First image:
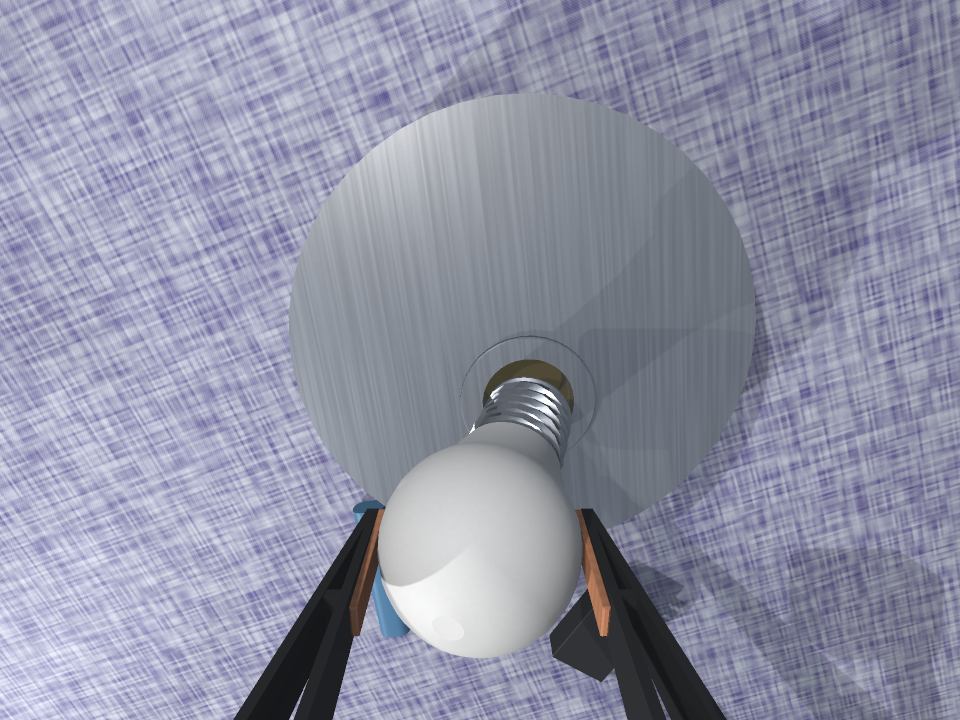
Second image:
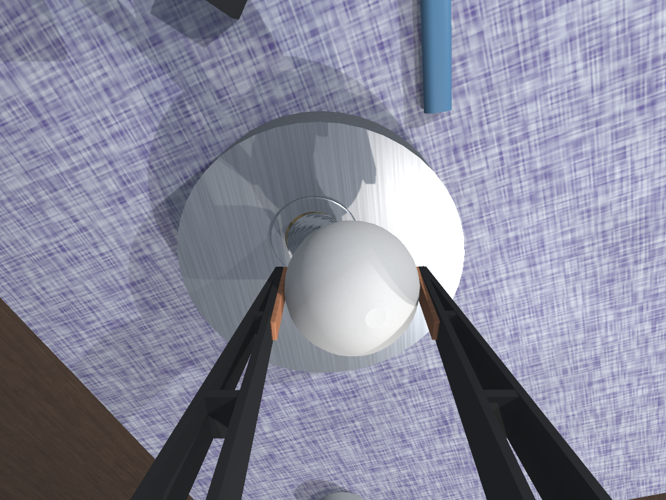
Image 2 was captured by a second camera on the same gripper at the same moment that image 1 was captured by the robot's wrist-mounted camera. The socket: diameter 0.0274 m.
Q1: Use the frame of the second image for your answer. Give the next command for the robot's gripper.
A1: Swing the held bulb's rear end 14° left and 11° farther from the camera, pivoting on its leading end. Shift the held bulb 2 mm farther from the camera. Then slide it straight in.
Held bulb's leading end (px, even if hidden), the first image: [529, 413]
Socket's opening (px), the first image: [528, 403]
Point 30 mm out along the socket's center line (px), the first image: [538, 447]
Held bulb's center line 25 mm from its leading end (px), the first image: [510, 463]
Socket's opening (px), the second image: [315, 239]
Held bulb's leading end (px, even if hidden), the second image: [314, 239]
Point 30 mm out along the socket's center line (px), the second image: [311, 274]
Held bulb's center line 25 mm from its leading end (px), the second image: [328, 258]
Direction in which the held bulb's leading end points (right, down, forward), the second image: [-0.26, -0.30, 0.91]
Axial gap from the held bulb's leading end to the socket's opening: 4 mm
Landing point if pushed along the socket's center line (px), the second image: [314, 236]
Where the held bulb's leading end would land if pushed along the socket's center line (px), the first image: [528, 408]
